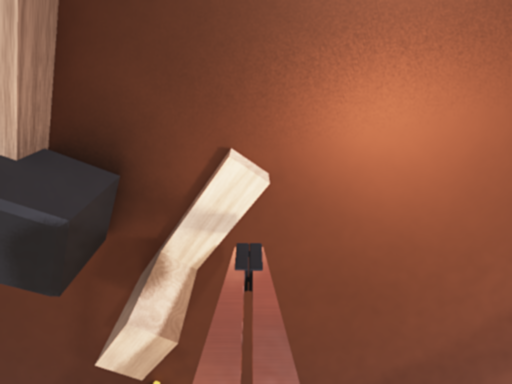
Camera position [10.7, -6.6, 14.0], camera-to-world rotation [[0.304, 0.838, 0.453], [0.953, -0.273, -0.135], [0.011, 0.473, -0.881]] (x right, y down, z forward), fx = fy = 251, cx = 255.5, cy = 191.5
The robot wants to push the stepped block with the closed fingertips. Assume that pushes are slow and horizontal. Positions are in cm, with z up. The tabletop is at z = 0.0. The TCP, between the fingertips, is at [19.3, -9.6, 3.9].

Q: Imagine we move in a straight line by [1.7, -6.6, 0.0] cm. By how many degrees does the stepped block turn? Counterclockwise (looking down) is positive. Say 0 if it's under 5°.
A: 0
